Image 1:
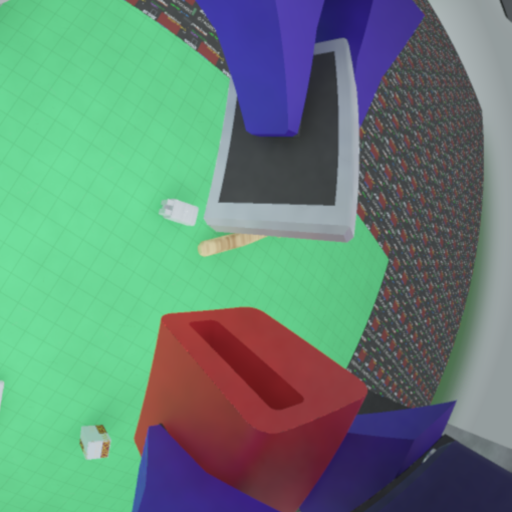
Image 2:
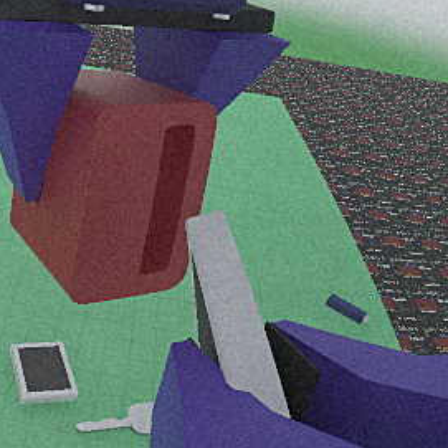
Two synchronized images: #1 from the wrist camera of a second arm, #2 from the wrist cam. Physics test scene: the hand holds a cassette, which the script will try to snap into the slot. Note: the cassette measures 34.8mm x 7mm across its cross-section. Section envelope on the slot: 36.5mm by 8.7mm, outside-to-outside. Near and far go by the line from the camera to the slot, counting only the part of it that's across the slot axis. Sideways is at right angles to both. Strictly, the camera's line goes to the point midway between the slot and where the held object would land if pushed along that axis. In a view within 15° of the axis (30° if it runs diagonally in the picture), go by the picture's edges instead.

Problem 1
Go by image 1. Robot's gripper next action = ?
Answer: Tilt the cassette's tail end 2.9° left and 25.9° towards the camera, pivoting on its leading end. Twist it 23.9° clockwise, as seen from its tail end. Move the cassette 1.2 mm left and 7.6 mm towards the camera. Then slide it straight in.

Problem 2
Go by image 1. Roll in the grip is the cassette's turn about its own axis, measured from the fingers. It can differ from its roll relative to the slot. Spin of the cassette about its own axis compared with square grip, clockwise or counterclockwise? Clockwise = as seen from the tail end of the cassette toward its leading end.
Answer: counterclockwise
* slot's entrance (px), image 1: (240, 357)
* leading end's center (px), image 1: (273, 233)
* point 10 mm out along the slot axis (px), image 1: (251, 313)
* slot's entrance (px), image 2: (168, 202)
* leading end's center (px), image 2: (208, 275)
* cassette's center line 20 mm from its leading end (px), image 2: (230, 357)
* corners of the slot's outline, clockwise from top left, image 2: (165, 125), (196, 124), (167, 270), (137, 275)
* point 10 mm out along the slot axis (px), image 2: (193, 219)
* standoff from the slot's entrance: 25.3 mm
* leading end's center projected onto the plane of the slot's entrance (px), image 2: (142, 224)
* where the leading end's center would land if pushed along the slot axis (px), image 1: (249, 343)
